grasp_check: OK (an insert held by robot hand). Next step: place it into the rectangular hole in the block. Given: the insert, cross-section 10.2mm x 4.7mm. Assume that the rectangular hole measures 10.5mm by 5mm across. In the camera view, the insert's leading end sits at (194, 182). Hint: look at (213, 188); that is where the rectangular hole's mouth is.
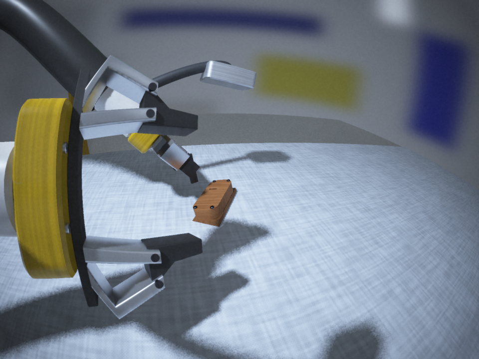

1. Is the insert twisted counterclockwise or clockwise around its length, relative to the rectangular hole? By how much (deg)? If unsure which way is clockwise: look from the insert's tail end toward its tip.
Can't tell exactly from this view: probably between 12° counterclockwise and 74° counterclockwise. I'd look again from closer, or from another side.
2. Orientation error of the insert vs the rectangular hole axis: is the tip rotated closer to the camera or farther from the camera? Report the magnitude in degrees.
Unclear from this view: probably between 21° closer and 13° farther. A closer look or another angle would help.
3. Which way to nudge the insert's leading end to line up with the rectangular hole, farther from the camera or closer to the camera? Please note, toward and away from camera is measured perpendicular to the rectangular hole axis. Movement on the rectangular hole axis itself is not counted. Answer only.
Closer
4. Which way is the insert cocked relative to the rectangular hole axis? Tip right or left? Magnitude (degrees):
Hard to tell from this view: probably between 26° left and 6° right. A closer look or another angle would help.
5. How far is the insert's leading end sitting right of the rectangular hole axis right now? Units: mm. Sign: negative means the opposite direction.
-22
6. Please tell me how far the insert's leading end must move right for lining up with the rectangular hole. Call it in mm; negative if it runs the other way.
22
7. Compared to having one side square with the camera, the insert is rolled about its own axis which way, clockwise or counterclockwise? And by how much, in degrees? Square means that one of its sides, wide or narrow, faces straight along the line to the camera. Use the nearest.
Unclear from this view: somewhere between 14° clockwise and 49° counterclockwise. A closer look or another angle would help.
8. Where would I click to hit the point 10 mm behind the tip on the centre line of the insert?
(192, 175)
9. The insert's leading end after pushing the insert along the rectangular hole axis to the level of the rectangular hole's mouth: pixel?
(196, 189)
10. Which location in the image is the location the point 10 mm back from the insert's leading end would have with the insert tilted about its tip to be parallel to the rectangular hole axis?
(192, 175)
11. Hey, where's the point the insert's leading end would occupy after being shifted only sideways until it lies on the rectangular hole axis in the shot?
(211, 181)
